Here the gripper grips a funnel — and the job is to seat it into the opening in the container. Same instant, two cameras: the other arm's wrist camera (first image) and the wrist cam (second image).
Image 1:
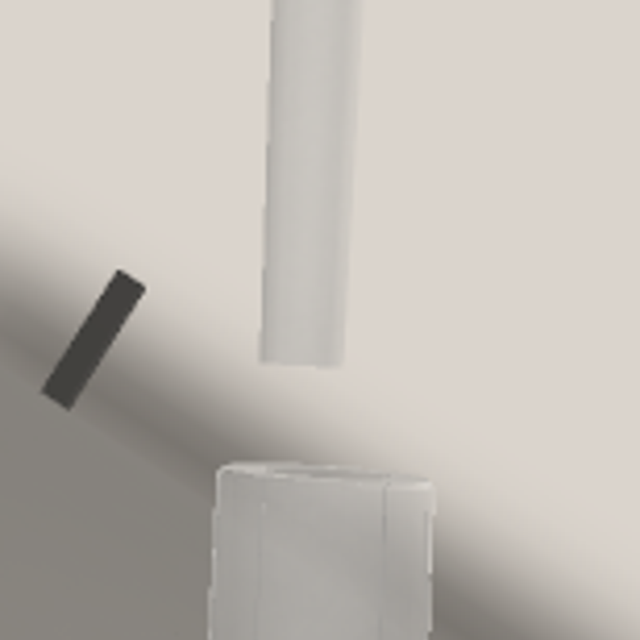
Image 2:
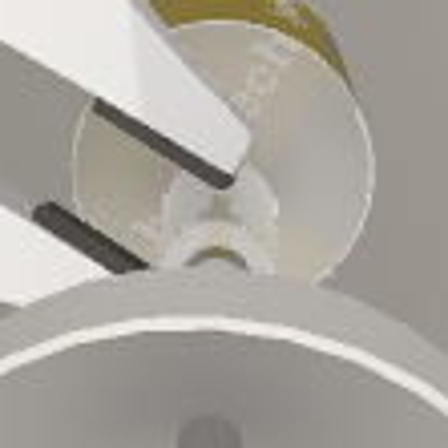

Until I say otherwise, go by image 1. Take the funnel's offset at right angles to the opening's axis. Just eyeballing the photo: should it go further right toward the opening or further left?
It should go further right.

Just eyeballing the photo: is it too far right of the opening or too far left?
It's too far left.

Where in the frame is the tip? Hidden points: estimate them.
[301, 365]

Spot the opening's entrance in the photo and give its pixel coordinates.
[325, 473]

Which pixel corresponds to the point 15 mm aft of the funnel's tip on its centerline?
[311, 145]

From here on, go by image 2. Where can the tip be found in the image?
[216, 282]

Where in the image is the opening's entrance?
[216, 281]

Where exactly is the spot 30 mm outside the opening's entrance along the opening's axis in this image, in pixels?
[212, 373]

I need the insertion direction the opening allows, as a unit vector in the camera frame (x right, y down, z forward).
[0.11, -0.17, 0.98]

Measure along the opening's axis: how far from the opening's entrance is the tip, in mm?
7.1 mm

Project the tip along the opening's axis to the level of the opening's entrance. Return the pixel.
[217, 263]

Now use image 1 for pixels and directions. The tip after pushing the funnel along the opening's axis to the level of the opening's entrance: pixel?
[296, 472]

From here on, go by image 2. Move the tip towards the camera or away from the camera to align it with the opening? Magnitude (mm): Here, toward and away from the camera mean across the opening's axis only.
Away, 2.1 mm

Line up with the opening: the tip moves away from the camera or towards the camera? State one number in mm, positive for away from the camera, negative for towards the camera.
2.1
